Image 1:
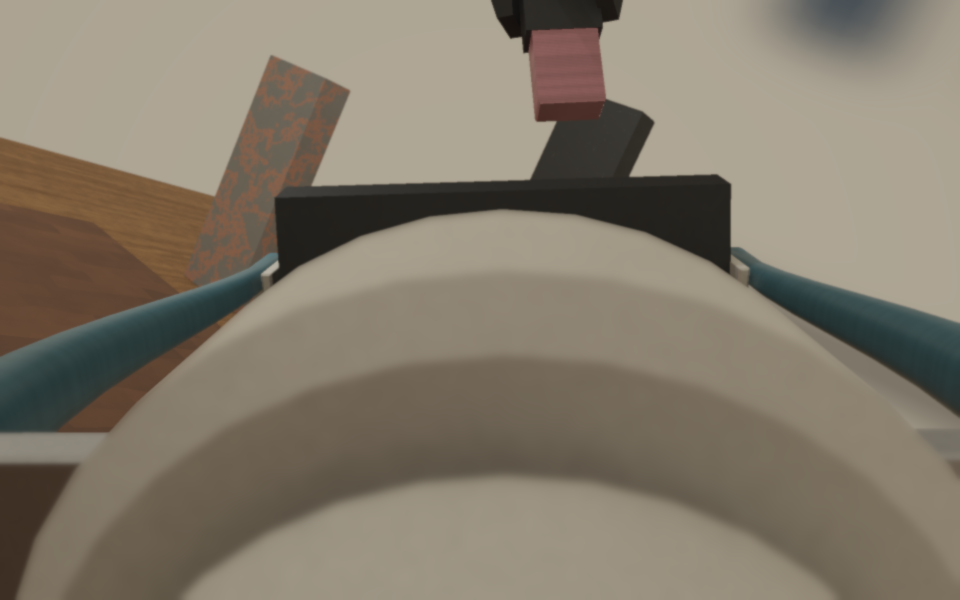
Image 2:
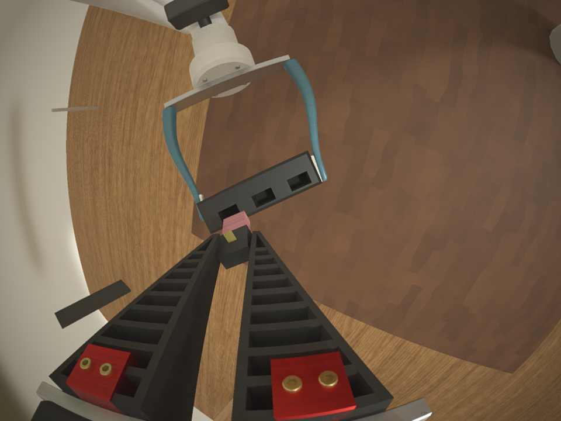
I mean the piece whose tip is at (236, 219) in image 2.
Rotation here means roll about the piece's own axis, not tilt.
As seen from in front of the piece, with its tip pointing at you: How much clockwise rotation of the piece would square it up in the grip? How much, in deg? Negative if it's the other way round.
-19
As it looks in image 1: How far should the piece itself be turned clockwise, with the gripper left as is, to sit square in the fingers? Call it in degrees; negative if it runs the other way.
-19
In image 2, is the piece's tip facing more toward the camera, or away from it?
away
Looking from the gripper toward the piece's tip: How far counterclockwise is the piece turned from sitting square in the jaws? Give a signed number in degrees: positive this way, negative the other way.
+19
